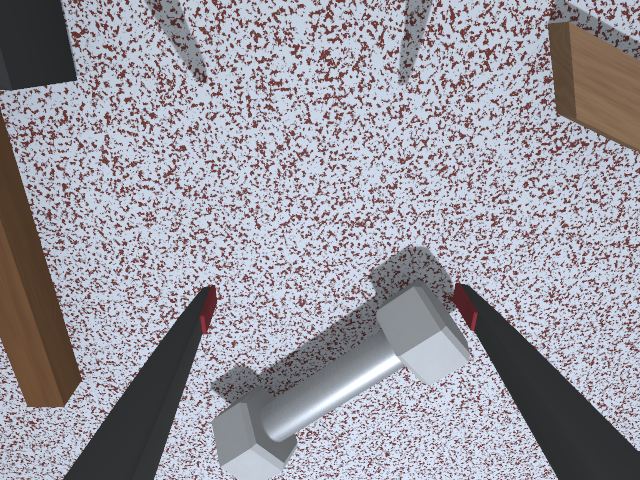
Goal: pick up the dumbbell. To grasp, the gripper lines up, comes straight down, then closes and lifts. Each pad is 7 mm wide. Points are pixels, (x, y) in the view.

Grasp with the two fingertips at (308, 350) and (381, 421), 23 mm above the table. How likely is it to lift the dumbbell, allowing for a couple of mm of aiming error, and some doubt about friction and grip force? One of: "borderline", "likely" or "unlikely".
likely

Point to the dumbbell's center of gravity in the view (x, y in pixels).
(333, 385)
